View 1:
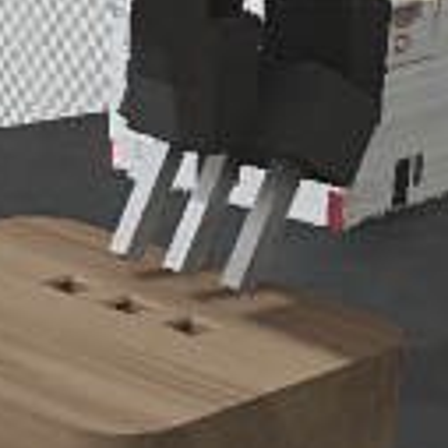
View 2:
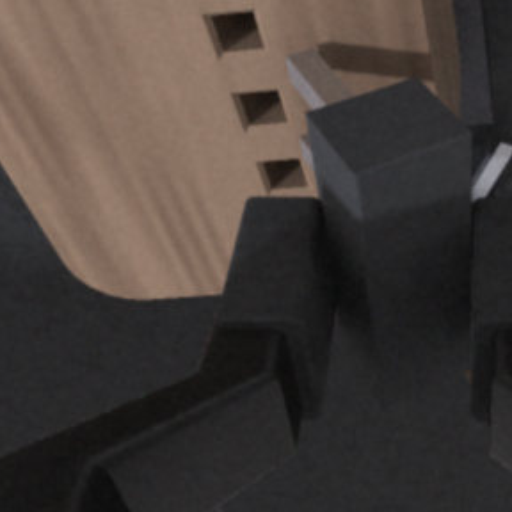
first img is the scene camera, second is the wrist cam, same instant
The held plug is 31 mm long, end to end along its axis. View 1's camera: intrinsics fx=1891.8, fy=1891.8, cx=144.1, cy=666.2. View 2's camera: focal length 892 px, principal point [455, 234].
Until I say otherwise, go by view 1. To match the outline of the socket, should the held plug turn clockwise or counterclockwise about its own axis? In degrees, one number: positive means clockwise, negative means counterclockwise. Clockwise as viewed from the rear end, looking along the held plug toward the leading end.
-6
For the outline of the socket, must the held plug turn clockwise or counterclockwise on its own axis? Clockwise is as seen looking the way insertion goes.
counterclockwise
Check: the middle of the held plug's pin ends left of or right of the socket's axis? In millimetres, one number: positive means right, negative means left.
6.8
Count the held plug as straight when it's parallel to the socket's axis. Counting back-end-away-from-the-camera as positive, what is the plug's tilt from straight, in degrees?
23 degrees
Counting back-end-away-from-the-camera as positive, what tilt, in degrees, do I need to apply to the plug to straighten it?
-23 degrees
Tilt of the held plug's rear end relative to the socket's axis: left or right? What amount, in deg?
right, 20°
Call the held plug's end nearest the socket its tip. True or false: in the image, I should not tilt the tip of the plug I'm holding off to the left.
True
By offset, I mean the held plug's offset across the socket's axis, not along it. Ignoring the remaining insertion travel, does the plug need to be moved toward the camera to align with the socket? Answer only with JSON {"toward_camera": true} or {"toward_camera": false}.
{"toward_camera": true}
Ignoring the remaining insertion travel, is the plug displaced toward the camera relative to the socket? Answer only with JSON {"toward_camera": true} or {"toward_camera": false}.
{"toward_camera": false}
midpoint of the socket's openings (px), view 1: [130, 303]
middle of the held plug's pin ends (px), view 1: [178, 273]
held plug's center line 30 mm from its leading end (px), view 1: [260, 76]
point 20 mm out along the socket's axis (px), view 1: [136, 164]
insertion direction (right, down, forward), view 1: [-0.04, 0.87, 0.48]
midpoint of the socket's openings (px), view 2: [262, 111]
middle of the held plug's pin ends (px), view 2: [313, 142]
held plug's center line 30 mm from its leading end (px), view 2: [419, 281]
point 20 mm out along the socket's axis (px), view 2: [235, 215]
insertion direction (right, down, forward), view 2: [0.01, -0.71, 0.70]
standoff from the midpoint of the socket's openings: 3.9 mm
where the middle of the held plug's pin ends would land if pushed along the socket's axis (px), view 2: [317, 124]
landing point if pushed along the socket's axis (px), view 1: [177, 299]
